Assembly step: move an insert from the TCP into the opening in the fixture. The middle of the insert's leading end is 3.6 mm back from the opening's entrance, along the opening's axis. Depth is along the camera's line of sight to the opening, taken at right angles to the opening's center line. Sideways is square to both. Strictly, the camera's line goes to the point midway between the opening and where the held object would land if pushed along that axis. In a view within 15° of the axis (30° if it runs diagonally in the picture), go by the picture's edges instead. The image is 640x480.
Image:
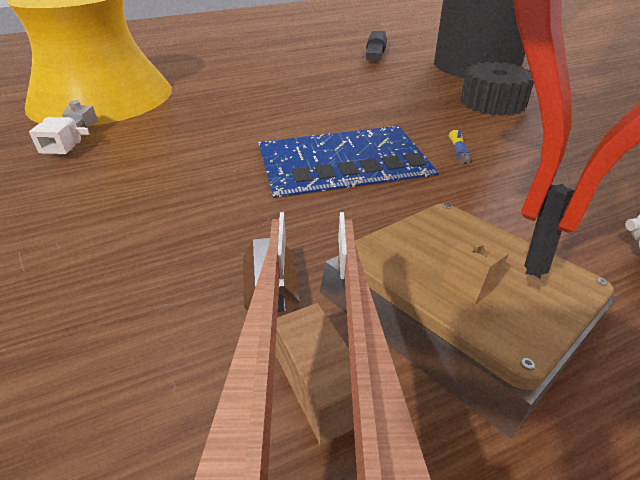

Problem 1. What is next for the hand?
Tilt the insert's tail end 6.7 deg to the right and 6.3 deg away from the viewer, pivoting on its tip. Twist it 6.4 deg anticlockwise, as seen from its tail end. Move the insert 18 mm to the left and 7 mm away from the viewer. Then guide it straight in.
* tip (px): (535, 271)
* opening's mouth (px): (481, 250)
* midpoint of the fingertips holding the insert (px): (548, 219)
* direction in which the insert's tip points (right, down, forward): [0.04, 0.83, 0.56]
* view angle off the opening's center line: 61.6 deg
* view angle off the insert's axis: 55.0 deg
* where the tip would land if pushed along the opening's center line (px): (531, 280)
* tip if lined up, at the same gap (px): (484, 241)
